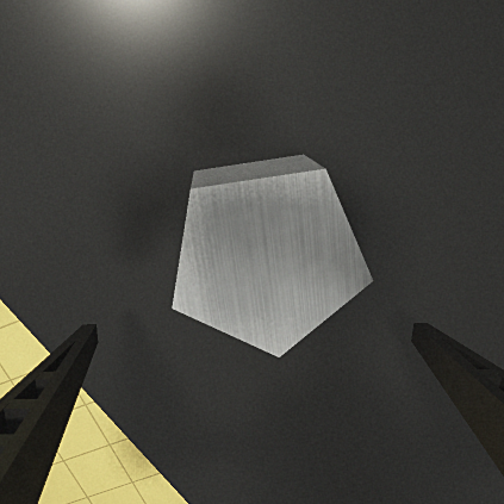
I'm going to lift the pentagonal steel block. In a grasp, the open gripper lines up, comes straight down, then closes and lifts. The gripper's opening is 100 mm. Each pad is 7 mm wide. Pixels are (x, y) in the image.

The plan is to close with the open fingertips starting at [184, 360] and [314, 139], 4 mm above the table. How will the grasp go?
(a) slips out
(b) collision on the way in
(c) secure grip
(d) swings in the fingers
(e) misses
c
